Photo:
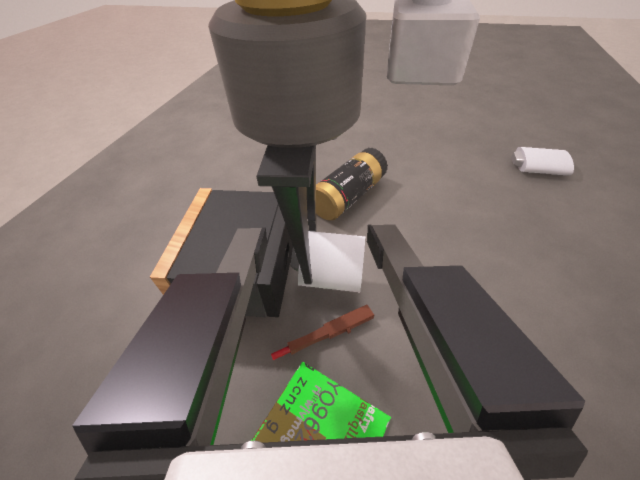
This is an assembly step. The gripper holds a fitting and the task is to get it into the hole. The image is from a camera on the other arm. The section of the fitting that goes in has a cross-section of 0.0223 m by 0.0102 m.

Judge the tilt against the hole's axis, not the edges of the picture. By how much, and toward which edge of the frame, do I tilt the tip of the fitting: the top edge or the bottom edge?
3° toward the bottom edge
